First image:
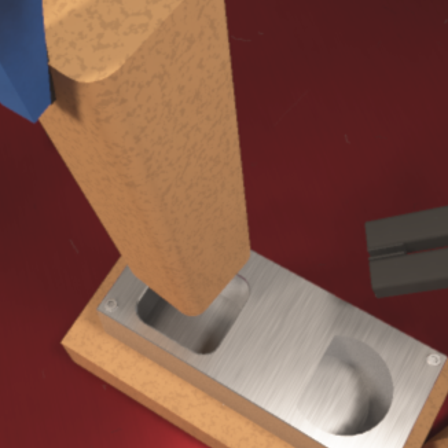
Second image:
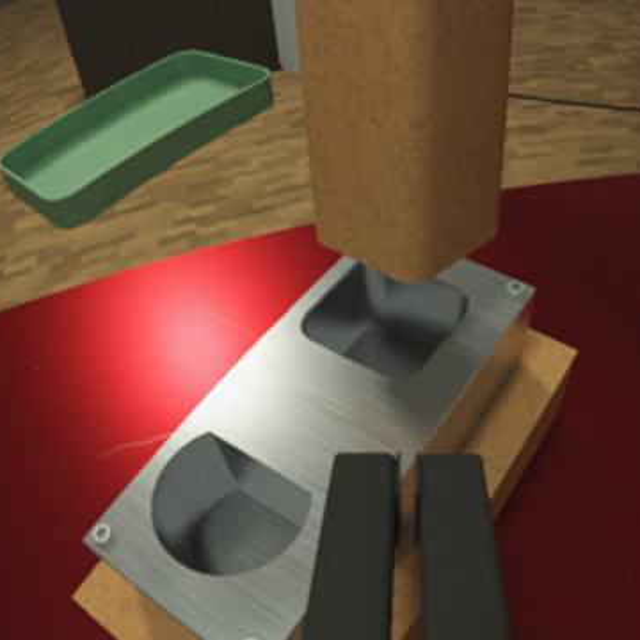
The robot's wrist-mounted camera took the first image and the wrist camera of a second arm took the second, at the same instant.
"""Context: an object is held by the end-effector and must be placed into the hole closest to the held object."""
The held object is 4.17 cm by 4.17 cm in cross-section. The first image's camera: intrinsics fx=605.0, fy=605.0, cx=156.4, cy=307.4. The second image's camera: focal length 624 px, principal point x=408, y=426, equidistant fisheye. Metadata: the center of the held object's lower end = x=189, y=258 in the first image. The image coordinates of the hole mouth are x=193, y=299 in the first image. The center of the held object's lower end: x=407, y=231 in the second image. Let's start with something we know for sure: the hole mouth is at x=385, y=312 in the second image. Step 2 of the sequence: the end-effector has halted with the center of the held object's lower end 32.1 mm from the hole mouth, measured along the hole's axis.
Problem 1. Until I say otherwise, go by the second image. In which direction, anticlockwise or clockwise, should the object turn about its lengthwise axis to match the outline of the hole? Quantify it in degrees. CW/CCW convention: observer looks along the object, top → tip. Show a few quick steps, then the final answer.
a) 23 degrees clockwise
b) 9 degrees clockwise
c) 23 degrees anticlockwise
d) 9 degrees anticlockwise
Across its tip, its midline runs from x=357, y=210 to x=464, y=257
Matched to the hole, that would run from x=350, y=215 to x=471, y=251
So it's rolled about 9° clockwise
=> d
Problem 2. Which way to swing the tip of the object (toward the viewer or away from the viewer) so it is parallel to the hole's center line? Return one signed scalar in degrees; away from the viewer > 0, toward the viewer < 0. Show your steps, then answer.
Tip at x=407, y=231
50 mm back along its center line: x=405, y=67
If it were straight, that would be at x=406, y=77
The difference has a component of 12.2 px away from the viewer
At about 1.6 px/mm, that's 12.2 / 1.6 = 7.6 mm
Its top leans asin(7.6 / 50) = 9° that way, so its tip points toward the viewer
=> 9
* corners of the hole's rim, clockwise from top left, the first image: x=178, y=242, x=255, y=285, x=209, y=360, x=130, y=313
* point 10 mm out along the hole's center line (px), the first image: x=193, y=292
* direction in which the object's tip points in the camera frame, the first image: [0.19, 0.31, 0.93]
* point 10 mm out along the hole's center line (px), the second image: x=384, y=290
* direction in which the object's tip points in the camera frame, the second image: [0.01, 0.67, 0.75]
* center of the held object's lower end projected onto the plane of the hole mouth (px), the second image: x=408, y=307
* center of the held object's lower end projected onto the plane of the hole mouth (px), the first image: x=188, y=284
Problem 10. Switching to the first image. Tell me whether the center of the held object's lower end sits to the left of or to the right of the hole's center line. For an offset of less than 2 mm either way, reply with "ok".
left
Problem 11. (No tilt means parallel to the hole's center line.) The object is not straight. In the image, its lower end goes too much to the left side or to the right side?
right
